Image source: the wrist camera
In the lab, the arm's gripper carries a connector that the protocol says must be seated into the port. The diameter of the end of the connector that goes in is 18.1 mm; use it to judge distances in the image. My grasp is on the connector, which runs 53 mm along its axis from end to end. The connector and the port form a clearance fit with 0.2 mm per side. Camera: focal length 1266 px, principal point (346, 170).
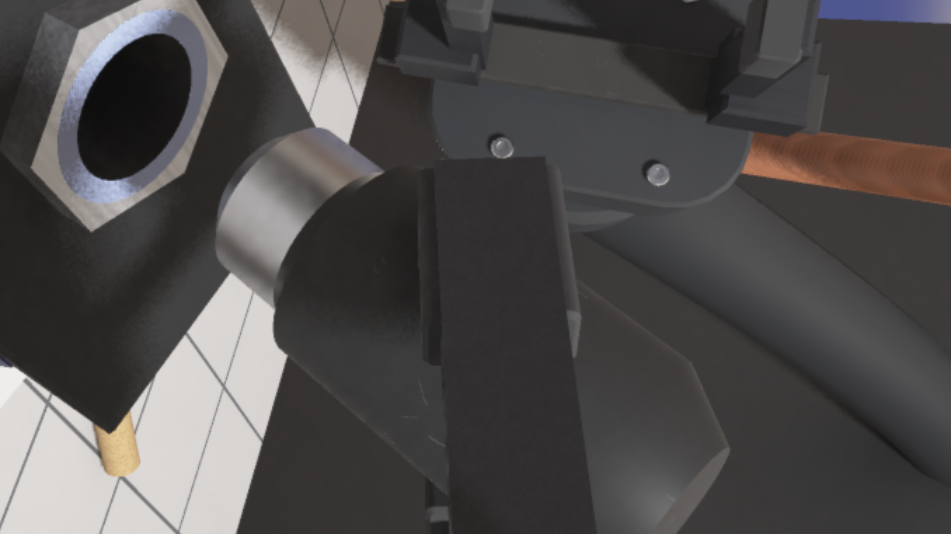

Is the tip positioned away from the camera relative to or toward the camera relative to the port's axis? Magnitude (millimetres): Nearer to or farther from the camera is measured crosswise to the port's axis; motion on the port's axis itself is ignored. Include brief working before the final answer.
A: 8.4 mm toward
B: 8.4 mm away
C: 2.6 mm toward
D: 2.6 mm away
Tip at (262, 186), port at (136, 108)
Gap along the axis ≈ 21.2 mm
Pushed straight in, it lands at (120, 109)
Its miss has a component of 13.7 px toward the camera
Scale that way ≈ 5.3 px/mm
Offset = 13.7 / 5.3 = 2.6 mm
So: C
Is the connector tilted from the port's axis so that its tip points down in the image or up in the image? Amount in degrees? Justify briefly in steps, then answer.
Tip at (262, 186)
50 mm back along its center line: (649, 494)
If it were straight, that would be at (695, 421)
The difference has a component of 86.3 px down in the image
At about 11.36 px/mm, that's 86.3 / 11.36 = 7.6 mm
Its back end leans asin(7.6 / 50) = 9° that way, so its tip points up in the image
So: up, 9°
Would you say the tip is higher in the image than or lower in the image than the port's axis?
lower
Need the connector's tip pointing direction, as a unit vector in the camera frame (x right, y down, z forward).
[-0.71, -0.54, 0.45]
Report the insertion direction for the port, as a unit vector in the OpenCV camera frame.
[-0.79, -0.41, 0.45]
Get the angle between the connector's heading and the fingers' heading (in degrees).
46°
